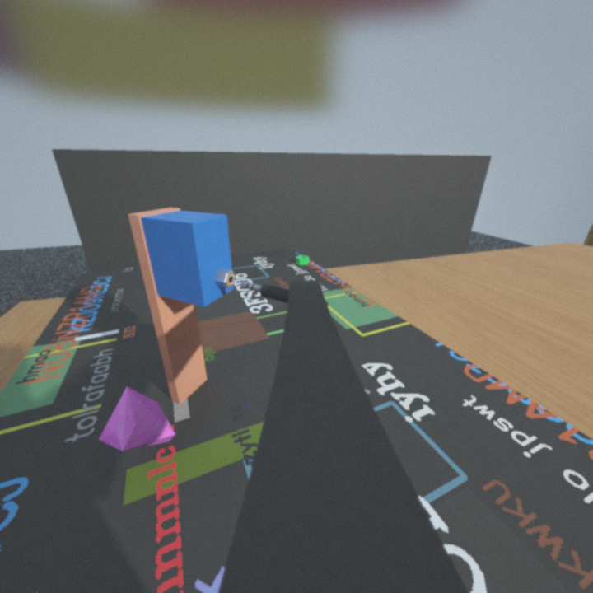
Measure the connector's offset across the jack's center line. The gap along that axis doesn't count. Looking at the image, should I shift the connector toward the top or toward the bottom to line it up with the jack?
Shift it toward the top of the image.

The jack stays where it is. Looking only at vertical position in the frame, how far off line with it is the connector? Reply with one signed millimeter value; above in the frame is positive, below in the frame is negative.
-1 mm

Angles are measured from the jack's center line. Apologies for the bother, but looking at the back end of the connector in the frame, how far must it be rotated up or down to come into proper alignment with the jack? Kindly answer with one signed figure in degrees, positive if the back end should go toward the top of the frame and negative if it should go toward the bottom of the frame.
+3°

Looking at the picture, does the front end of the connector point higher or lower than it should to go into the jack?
higher

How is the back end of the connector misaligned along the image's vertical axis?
Tilted down

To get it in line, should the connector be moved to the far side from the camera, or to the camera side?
To the far side from the camera, 3 mm.

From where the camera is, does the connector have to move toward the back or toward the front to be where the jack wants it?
back

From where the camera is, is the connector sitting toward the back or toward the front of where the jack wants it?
front

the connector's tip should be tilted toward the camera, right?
yes

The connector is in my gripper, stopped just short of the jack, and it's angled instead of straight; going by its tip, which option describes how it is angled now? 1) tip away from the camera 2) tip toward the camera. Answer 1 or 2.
1

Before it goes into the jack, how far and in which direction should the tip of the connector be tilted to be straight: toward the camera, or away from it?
5° toward the camera
